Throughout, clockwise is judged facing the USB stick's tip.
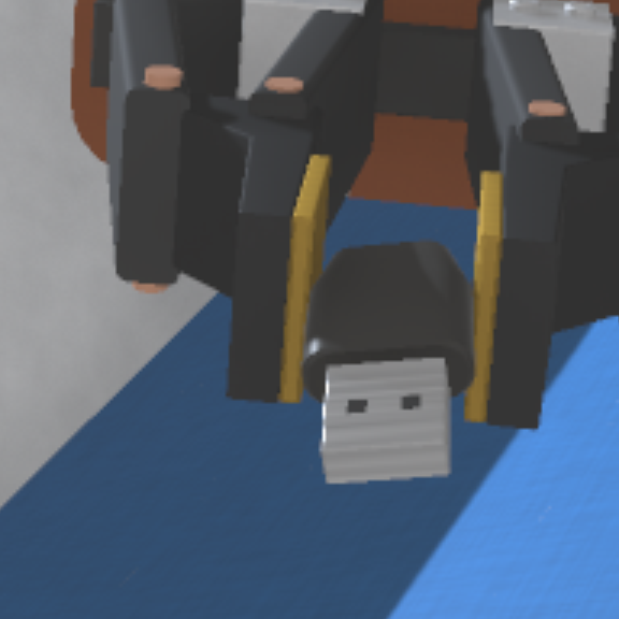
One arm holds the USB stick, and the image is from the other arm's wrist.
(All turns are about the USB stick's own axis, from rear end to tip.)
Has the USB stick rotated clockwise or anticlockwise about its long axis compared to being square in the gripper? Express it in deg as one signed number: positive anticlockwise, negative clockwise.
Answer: 10
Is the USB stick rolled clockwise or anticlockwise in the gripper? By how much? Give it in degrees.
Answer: 10° anticlockwise
